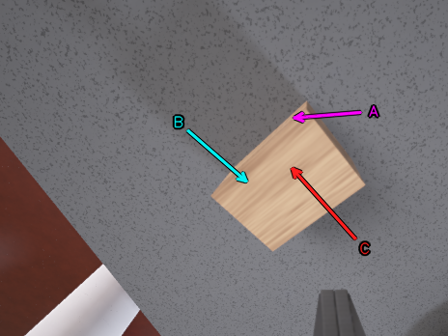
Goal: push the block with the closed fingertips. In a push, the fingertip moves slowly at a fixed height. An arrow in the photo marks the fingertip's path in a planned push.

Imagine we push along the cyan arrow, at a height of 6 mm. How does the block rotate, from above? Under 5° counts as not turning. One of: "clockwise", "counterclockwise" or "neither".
counterclockwise
